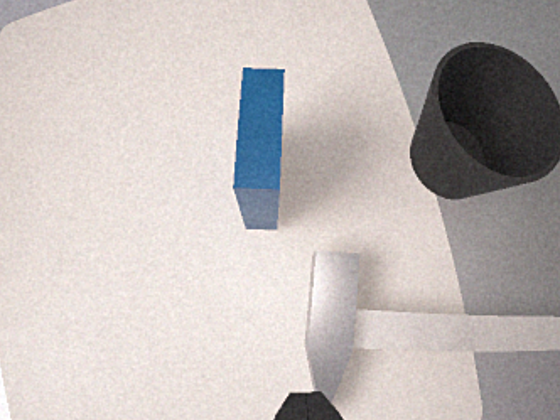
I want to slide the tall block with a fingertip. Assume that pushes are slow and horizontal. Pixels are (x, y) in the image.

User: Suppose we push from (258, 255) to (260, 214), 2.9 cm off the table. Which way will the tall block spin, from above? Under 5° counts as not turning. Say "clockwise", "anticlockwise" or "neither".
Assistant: neither
